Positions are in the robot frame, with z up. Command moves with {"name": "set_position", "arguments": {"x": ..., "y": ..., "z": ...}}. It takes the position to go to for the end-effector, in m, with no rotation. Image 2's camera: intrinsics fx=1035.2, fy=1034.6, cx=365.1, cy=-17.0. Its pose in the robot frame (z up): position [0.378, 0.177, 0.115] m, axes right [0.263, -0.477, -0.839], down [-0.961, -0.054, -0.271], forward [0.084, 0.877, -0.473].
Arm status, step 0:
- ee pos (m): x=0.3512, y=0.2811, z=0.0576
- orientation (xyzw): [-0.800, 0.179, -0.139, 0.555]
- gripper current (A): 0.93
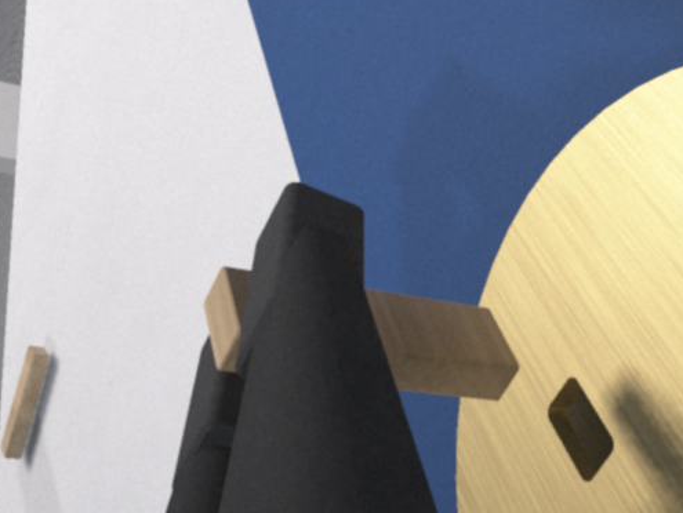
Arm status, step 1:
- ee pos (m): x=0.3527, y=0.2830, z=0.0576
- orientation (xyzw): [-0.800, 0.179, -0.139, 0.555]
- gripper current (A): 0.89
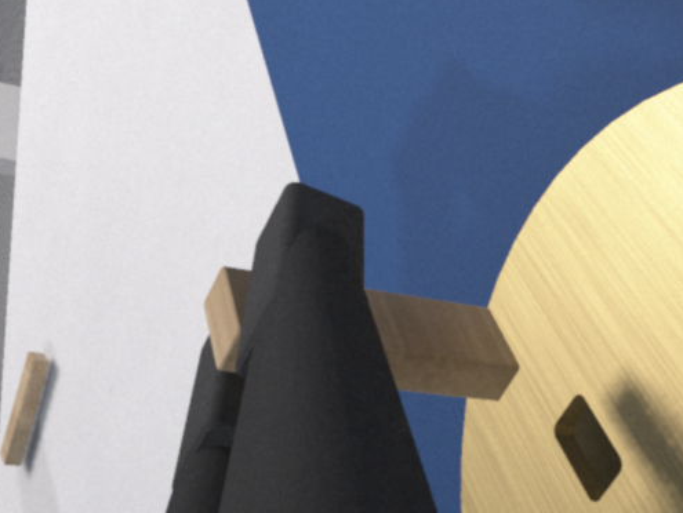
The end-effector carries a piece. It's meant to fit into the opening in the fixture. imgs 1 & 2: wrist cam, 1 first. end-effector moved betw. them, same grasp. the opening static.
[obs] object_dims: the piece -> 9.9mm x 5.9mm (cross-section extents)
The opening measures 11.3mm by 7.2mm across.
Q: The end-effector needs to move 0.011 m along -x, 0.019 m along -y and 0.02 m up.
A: {"name": "set_position", "arguments": {"x": 0.3417, "y": 0.2640, "z": 0.0776}}
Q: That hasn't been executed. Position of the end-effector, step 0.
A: x=0.3512, y=0.2811, z=0.0576
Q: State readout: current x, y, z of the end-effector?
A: x=0.3527, y=0.2830, z=0.0576
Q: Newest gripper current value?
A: 0.89 A
